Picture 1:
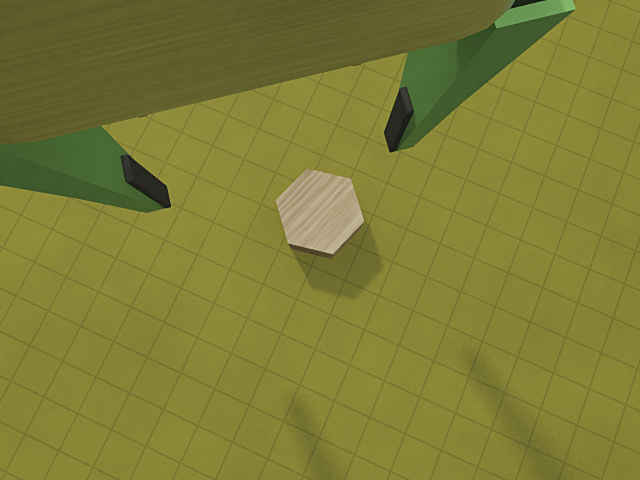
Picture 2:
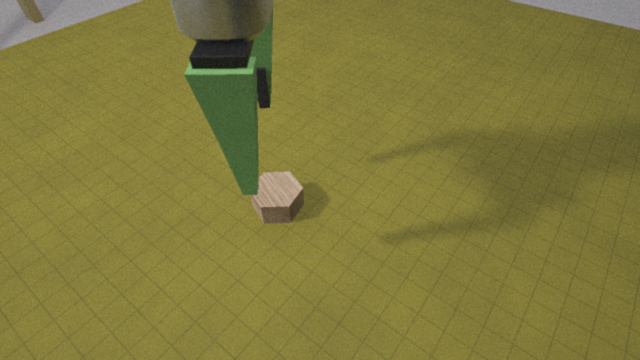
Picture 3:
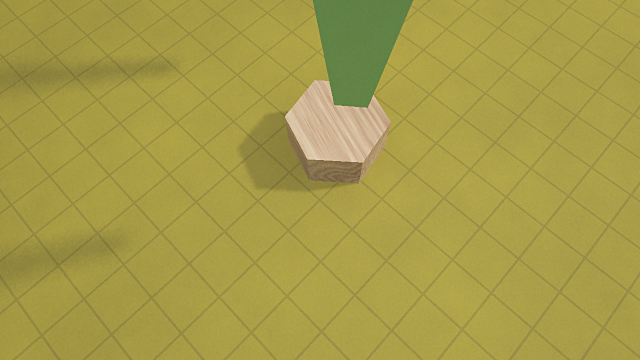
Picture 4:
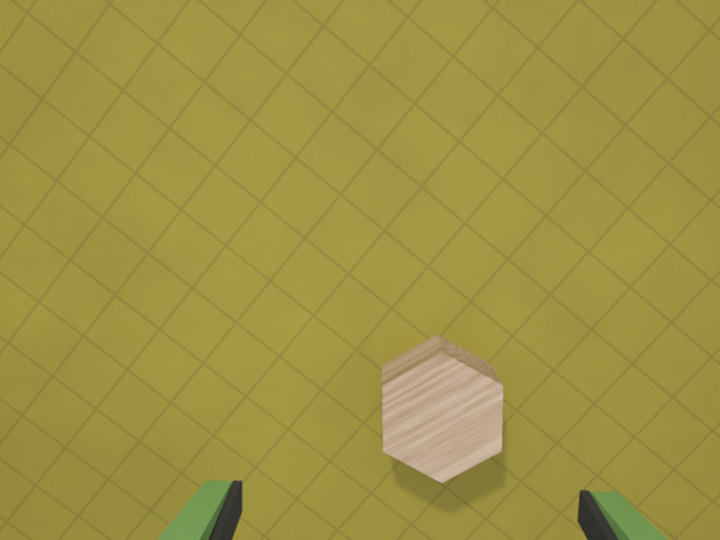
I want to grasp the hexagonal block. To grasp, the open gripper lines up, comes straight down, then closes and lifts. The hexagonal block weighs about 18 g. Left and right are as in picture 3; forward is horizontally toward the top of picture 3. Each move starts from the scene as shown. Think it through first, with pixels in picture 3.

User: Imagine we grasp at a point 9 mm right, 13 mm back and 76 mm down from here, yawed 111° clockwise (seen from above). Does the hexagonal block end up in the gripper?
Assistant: Open fingertips: [291, 101] and [453, 168]
Their height above the table: 8 mm
Way in: clear.
The fingers overlap it by 14 mm from their tips.
Width at the pads: 40 mm
Once gripped, the pads press on it about 5° from head-on.
Weight: about 18 g
Center of mass: [336, 132], 8 mm horizontally from the middle of where it's gripped
The pads can hold that.
Answer: Yes.

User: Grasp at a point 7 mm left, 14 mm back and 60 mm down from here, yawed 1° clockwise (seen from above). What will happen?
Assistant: Open fingertips: [325, 206] and [344, 42]
Their height above the table: 25 mm
Way in: clear.
Between the pads: nothing. They close 3 mm short of it.
Answer: The fingers miss it, and close on air.

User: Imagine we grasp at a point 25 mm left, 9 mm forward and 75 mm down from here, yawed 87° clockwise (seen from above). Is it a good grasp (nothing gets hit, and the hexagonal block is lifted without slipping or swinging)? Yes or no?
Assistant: Open fingertips: [212, 90] and [381, 96]
Their height above the table: 10 mm
Way in: clear.
The fingers overlap it by 12 mm from their tips.
They only catch its edge, so the first finger pushes it aside.
Answer: No
